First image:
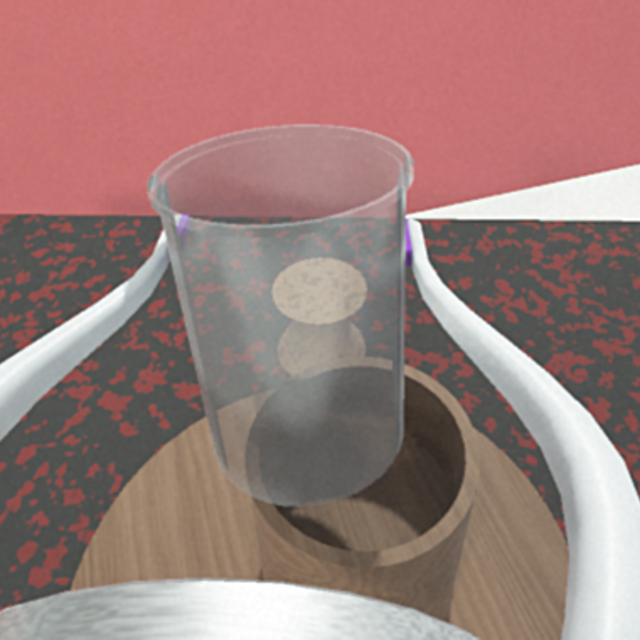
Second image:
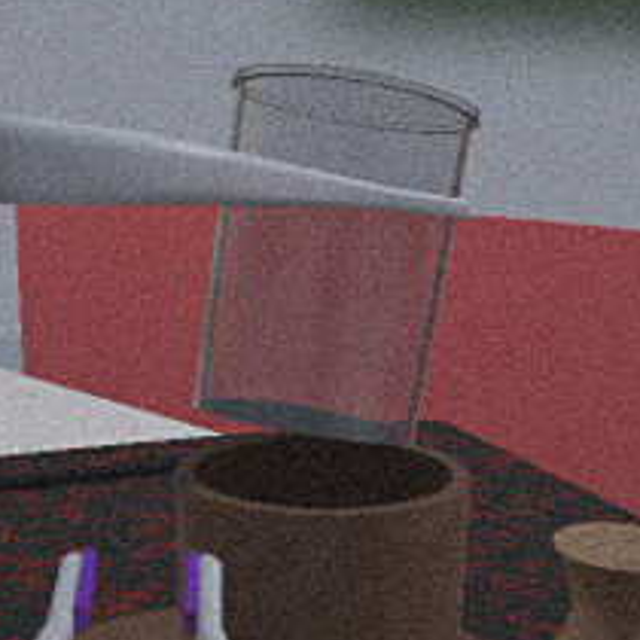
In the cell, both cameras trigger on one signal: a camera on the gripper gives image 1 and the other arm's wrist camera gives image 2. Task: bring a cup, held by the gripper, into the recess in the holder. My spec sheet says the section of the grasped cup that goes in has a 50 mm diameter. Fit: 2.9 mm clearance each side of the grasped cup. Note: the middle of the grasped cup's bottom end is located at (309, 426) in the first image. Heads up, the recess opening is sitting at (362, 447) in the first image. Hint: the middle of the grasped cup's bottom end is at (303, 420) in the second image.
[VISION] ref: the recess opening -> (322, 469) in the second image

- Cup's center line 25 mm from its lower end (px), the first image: (301, 351)
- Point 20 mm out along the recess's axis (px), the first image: (363, 401)
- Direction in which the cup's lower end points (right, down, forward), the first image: [0.05, 0.89, 0.46]
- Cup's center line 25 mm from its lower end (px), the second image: (321, 311)
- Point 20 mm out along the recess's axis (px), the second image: (323, 377)
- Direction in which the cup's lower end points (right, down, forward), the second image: [-0.15, 0.96, 0.25]
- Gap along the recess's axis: 7.4 mm
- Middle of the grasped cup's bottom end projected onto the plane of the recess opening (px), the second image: (303, 452)
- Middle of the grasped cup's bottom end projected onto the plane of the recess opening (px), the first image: (310, 443)
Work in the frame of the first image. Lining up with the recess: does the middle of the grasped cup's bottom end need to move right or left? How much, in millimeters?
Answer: 14.2 mm right
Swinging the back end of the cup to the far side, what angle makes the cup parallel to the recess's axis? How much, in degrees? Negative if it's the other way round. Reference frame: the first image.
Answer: -10.9
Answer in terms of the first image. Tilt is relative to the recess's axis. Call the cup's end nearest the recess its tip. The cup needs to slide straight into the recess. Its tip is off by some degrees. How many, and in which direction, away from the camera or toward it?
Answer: 10.9 degrees, toward the camera.
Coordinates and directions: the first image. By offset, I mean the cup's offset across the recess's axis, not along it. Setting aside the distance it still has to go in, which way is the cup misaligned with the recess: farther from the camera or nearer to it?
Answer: Farther
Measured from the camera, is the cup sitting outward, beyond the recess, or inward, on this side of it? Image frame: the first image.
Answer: Outward
